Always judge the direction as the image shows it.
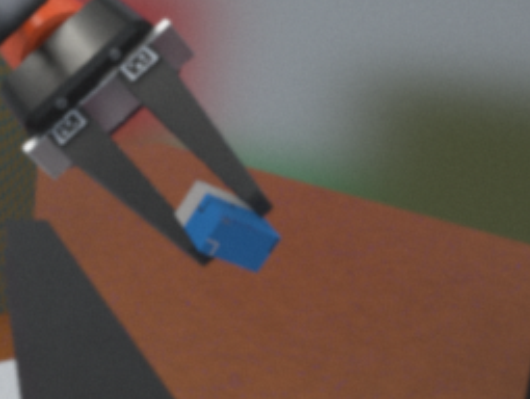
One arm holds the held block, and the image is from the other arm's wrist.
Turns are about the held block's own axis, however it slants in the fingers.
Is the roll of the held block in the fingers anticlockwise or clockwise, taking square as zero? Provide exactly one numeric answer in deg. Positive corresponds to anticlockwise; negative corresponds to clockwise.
22
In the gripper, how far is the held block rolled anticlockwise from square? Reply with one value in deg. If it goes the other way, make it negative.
22
